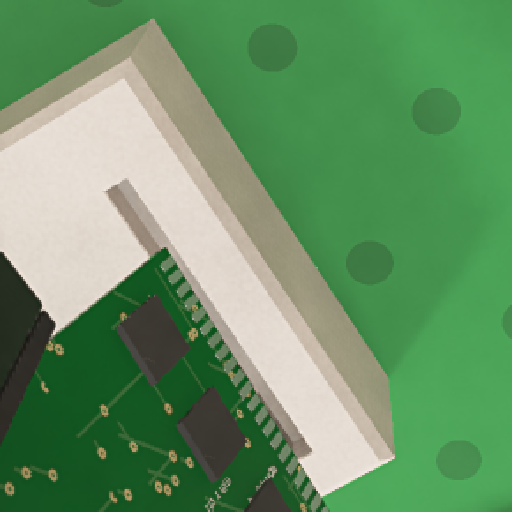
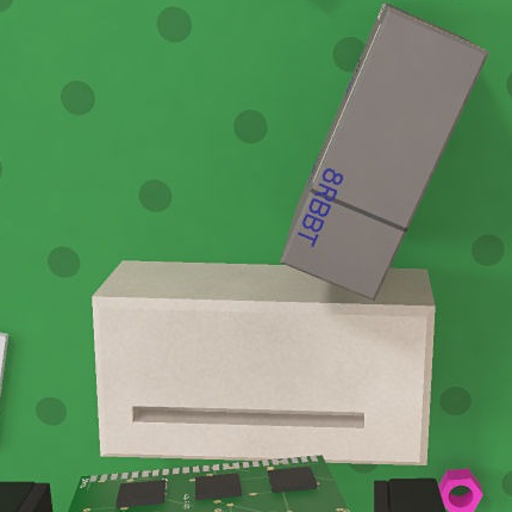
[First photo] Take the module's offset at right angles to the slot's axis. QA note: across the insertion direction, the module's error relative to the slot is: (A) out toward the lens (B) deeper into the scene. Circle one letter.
B
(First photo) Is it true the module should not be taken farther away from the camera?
Yes
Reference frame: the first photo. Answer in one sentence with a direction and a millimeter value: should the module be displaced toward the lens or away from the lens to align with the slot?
It should be displaced 2.8 mm toward the lens.
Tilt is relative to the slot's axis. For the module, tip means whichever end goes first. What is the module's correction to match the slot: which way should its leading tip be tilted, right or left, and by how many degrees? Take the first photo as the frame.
Left, 17 degrees
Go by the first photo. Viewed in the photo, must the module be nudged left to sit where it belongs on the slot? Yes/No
Yes
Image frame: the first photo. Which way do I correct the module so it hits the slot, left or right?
left
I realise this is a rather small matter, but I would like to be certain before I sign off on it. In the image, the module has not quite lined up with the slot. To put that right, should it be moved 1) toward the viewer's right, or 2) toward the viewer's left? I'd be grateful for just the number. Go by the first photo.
2
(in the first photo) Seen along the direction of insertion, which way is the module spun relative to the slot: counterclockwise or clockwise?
It's spun counterclockwise.
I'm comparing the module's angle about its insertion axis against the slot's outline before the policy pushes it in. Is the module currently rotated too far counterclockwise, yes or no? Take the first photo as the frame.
Yes.
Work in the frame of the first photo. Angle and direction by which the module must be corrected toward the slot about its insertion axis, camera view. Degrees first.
2° clockwise
